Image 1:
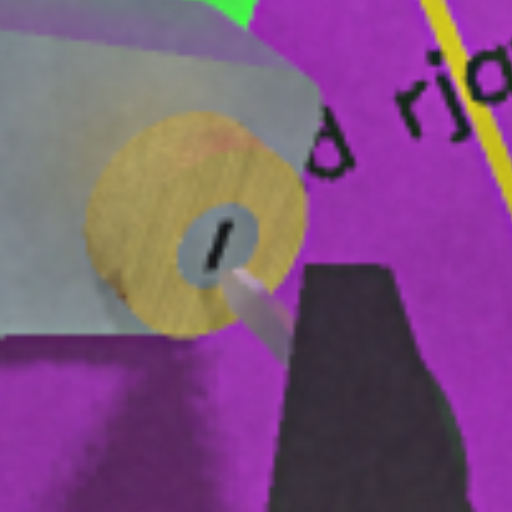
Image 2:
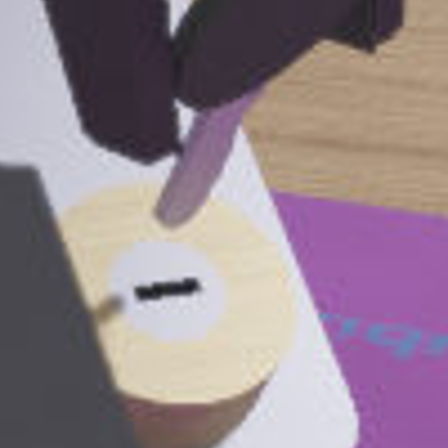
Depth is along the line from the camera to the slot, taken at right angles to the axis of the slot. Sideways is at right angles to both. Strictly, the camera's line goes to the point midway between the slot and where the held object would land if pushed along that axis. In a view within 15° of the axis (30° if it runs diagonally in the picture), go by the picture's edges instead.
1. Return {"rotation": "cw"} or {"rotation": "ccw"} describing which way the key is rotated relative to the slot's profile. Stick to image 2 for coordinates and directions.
{"rotation": "ccw"}
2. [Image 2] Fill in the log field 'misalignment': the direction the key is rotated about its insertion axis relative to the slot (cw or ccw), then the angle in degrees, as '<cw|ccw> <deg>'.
ccw 21
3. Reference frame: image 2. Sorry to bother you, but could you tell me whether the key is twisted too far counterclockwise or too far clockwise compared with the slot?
Counterclockwise
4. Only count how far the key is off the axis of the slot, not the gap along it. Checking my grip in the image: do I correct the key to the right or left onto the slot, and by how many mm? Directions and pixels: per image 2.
Right, 2 mm
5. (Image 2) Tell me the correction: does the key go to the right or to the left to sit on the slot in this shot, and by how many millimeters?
To the right, 2 millimeters
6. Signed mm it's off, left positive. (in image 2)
2 mm
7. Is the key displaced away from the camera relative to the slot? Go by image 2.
Yes
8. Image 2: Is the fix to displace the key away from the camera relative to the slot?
No
